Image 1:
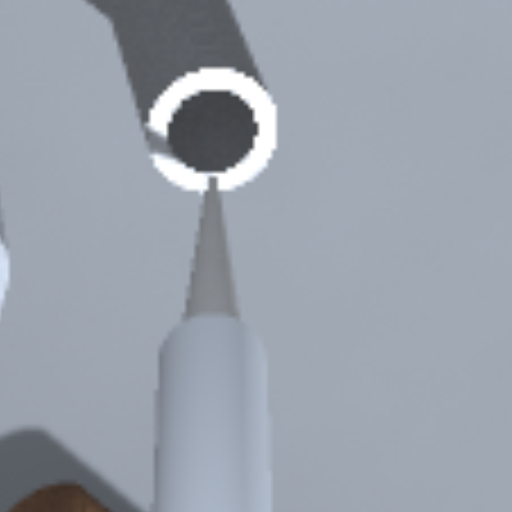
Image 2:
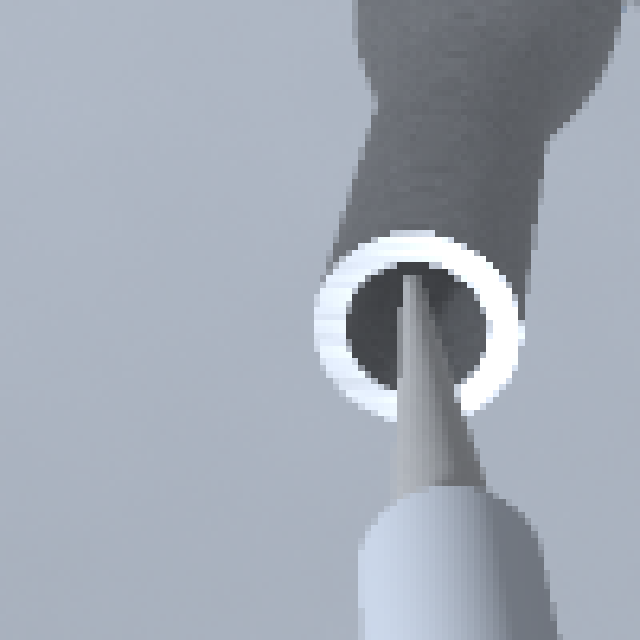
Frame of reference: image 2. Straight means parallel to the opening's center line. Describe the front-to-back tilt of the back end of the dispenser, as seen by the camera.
Leaning toward the camera
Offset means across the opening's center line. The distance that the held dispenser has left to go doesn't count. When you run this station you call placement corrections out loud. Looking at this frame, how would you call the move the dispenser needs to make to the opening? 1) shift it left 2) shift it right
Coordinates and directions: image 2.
2
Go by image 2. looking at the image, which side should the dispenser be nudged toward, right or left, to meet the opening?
right
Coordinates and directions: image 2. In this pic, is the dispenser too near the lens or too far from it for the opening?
Too near
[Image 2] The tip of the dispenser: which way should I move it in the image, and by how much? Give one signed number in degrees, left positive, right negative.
-8°
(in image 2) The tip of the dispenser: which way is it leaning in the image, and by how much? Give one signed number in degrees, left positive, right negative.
8°
